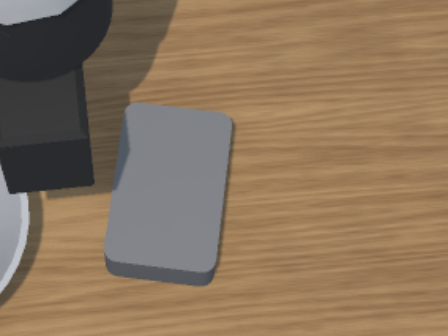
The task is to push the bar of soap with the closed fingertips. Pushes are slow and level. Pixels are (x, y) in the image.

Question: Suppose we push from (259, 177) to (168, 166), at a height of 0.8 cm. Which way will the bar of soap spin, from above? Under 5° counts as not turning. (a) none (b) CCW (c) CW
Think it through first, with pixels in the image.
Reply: In the image, it goes mostly left.
The center of mass is at (168, 193).
The push's line passes above the center of mass.
Pushing left, above the center of mass, turns it counterclockwise.
Answer: b
